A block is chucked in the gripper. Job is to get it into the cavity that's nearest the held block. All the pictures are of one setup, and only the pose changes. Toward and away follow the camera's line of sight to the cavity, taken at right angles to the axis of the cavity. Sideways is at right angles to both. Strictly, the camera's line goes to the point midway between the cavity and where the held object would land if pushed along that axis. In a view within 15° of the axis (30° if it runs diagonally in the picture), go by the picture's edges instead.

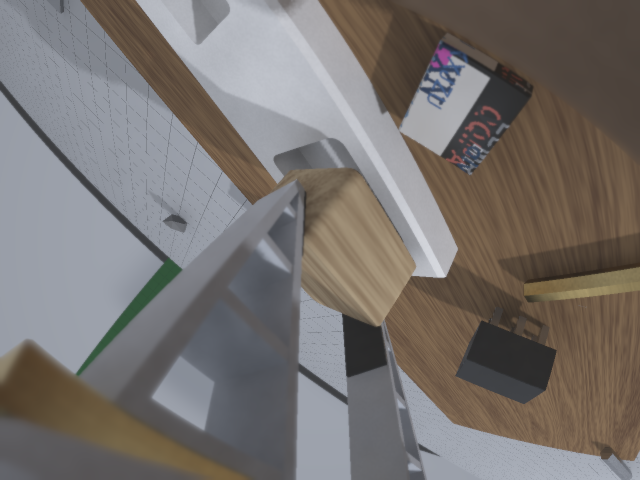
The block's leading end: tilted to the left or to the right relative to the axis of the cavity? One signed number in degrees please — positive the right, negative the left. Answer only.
+1.5
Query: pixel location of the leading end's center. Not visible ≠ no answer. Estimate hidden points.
(354, 218)

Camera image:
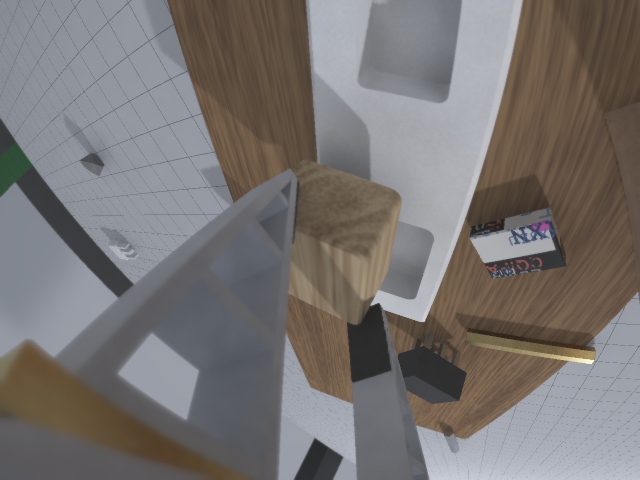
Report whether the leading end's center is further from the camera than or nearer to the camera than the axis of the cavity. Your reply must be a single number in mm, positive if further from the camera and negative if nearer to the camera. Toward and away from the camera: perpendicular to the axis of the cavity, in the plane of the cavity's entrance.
-19.6
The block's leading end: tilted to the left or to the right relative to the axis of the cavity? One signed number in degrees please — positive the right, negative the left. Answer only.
+4.0
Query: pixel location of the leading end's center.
(349, 220)

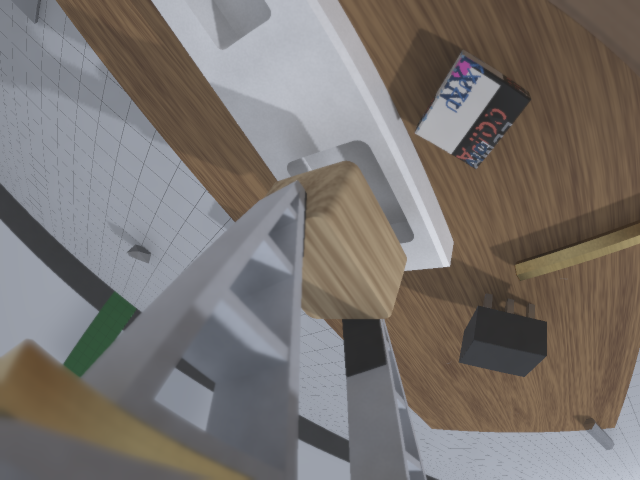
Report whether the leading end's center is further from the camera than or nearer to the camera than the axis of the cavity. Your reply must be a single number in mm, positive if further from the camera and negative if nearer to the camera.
0.0
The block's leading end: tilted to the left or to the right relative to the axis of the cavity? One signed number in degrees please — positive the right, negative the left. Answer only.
0.0
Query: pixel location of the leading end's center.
(342, 222)

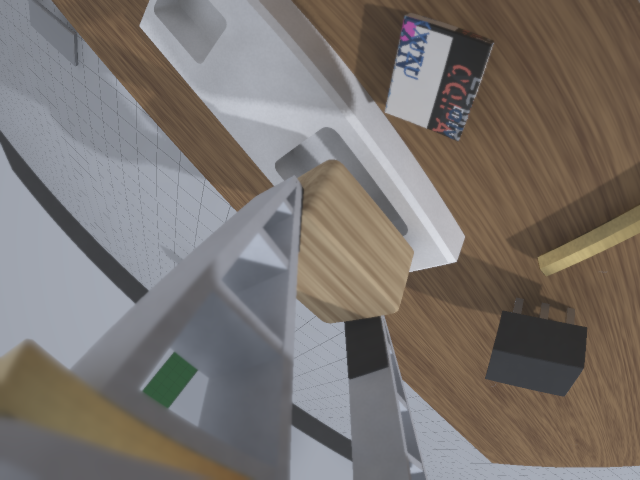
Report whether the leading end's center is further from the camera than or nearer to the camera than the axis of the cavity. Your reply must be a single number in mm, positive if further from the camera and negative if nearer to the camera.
+2.5
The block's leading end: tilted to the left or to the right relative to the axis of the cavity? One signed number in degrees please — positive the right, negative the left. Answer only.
-7.8
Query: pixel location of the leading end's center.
(342, 223)

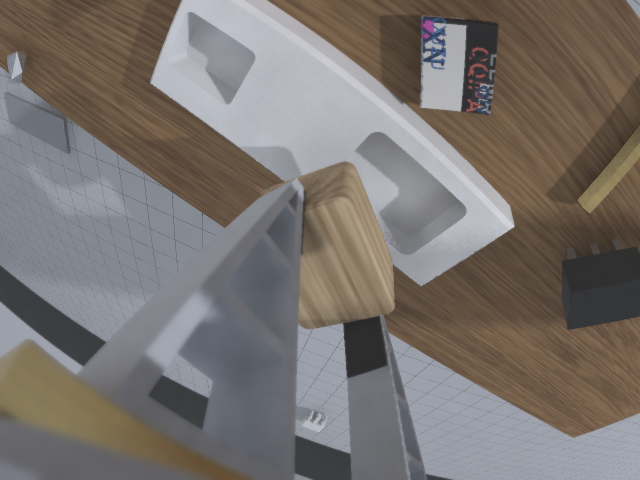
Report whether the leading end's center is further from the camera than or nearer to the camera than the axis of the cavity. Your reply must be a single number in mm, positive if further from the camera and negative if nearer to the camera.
+10.5
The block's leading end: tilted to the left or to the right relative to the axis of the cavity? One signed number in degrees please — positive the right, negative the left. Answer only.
-8.3
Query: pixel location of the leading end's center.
(330, 228)

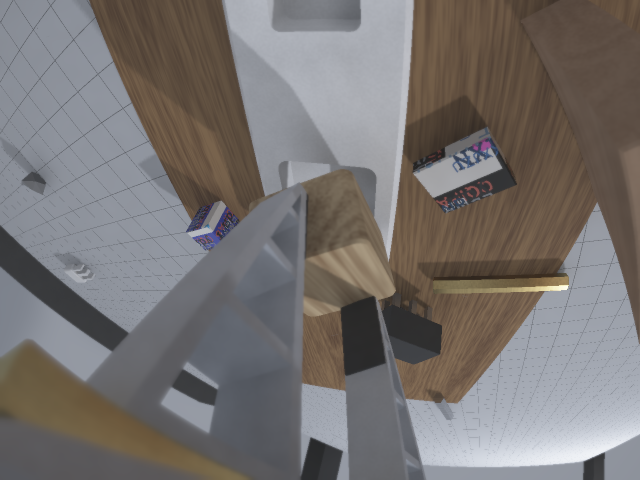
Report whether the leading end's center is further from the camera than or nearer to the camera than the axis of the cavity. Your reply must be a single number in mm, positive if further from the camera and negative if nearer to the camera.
-7.8
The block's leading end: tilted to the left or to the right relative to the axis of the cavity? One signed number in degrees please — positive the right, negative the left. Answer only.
-21.2
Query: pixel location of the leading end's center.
(321, 220)

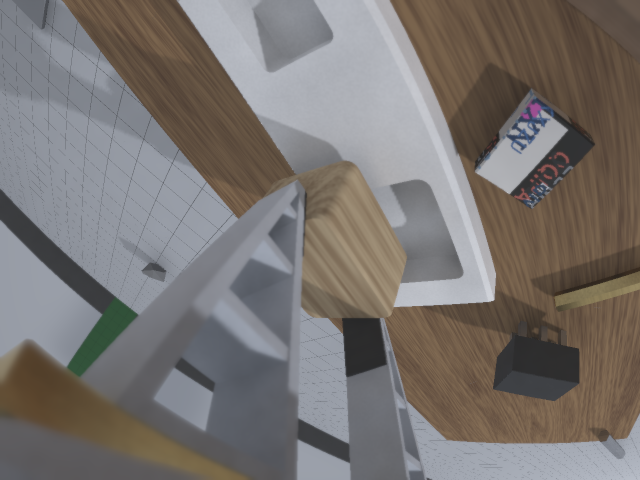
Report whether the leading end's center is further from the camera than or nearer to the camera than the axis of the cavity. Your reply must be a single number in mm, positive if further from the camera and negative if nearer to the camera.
-0.7
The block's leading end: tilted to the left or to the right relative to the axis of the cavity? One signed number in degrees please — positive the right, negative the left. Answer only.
-0.7
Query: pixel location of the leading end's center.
(341, 221)

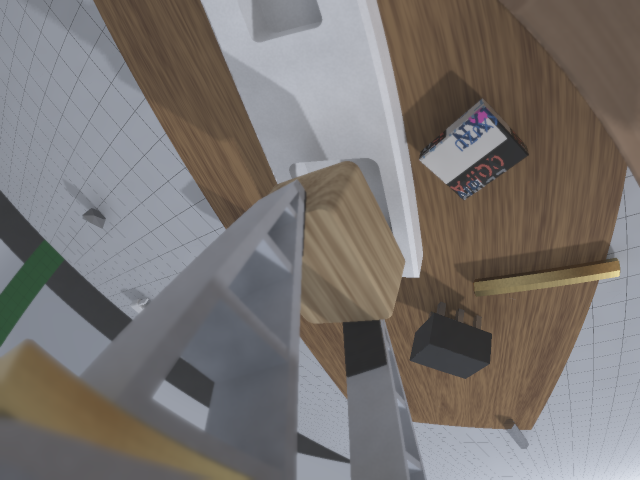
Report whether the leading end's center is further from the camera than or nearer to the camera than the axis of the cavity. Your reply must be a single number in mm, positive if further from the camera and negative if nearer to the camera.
-6.1
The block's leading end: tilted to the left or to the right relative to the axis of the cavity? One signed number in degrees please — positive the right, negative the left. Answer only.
+2.1
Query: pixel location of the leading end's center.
(340, 225)
